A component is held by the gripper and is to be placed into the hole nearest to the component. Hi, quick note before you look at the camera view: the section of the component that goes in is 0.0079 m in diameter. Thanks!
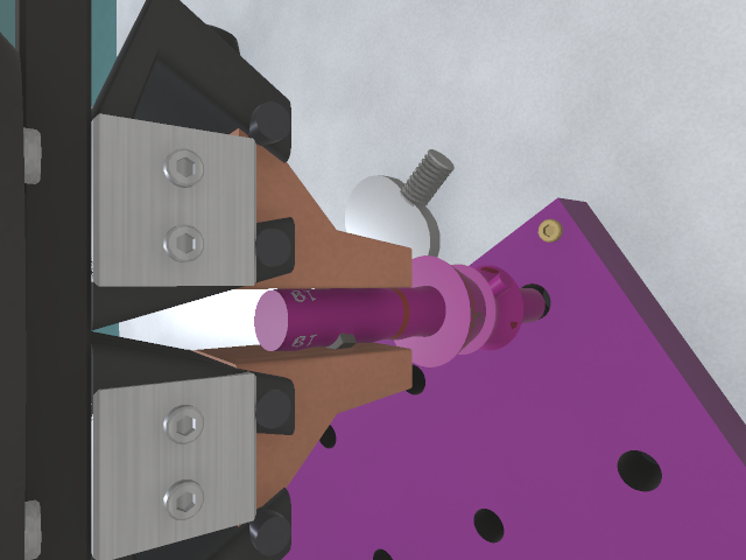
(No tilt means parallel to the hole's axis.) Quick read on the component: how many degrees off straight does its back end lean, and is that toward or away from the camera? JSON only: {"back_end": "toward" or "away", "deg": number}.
{"back_end": "away", "deg": 6}
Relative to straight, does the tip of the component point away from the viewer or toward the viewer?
toward
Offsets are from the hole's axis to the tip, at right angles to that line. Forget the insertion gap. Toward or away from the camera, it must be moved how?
Away from the camera
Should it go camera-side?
No.
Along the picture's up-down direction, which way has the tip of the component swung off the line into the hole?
Downward
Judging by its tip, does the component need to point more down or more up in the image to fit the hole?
up
